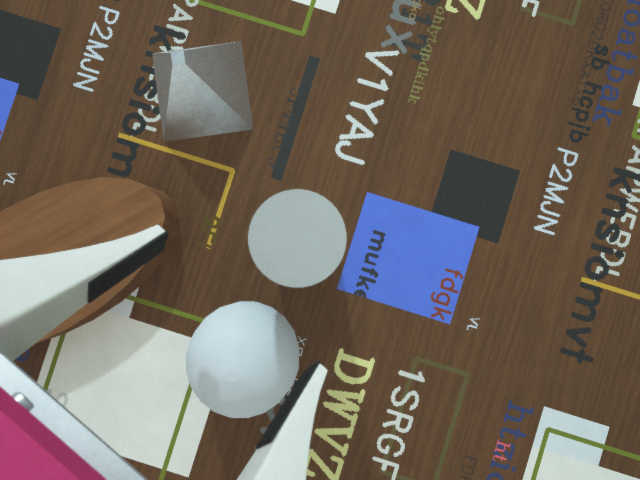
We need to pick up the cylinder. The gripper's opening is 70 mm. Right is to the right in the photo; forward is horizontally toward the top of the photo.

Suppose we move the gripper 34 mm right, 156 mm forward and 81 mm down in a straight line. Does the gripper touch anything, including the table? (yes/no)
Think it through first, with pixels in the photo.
Path of the gripper's tip: [238, 303] to [326, 22]
Height above the table: 90 mm to 8 mm
After 37 mm, a finger hits the cylinder at [332, 271].
Answer: yes
